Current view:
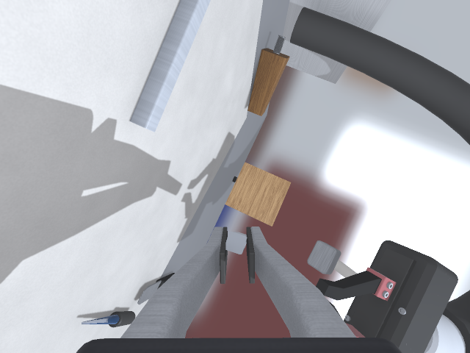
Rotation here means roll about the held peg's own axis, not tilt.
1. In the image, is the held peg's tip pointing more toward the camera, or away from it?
Away
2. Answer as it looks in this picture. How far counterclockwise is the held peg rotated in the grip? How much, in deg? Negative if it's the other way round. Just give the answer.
-18
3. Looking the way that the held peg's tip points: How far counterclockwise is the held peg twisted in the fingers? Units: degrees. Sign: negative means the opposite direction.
-18
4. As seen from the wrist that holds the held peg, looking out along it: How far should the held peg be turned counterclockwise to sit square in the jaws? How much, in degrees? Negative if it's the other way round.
18
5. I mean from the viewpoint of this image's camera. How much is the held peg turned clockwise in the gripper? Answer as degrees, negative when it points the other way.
18
